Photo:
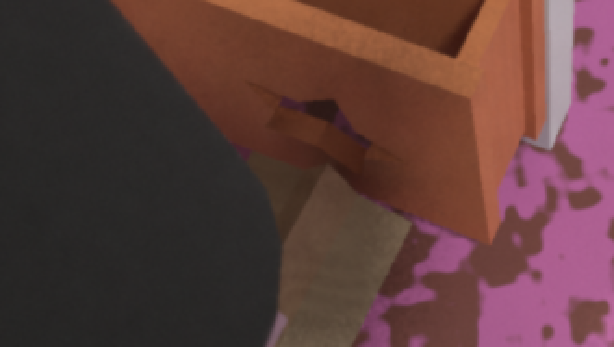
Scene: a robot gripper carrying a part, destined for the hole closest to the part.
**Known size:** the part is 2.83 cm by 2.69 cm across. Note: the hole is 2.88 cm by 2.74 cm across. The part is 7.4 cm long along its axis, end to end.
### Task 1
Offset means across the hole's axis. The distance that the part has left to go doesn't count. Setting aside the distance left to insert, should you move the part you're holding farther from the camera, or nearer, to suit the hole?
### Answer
Nearer
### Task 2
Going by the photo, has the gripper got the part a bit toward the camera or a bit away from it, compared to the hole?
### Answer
A bit away from the camera, 11.4 mm.
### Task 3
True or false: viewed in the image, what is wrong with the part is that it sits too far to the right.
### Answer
True
